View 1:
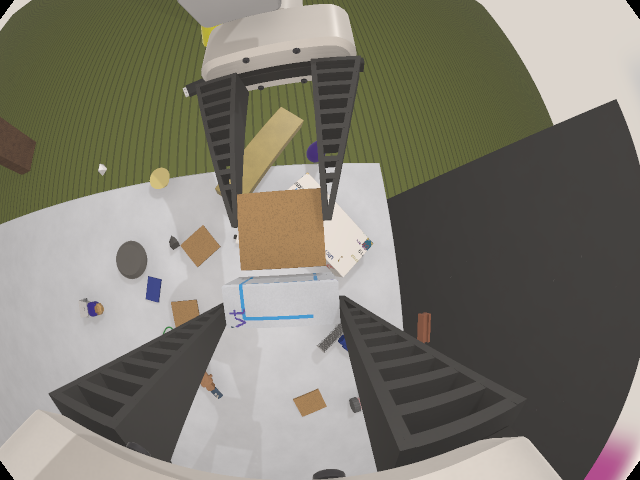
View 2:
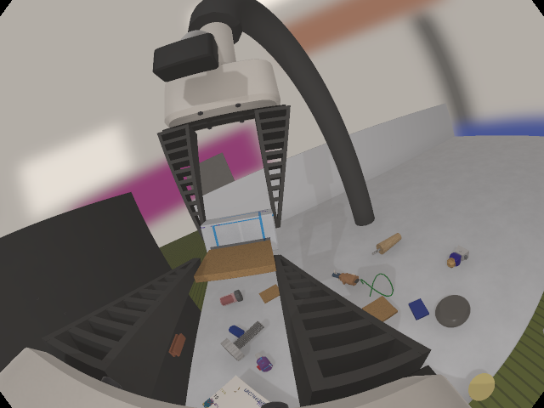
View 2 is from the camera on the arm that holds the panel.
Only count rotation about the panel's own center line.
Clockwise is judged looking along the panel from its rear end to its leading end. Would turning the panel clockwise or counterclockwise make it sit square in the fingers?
Clockwise
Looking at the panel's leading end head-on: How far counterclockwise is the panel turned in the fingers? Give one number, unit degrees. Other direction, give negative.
-7.4
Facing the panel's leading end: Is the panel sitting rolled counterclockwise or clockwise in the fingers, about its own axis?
Clockwise
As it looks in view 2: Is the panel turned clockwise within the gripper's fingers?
No
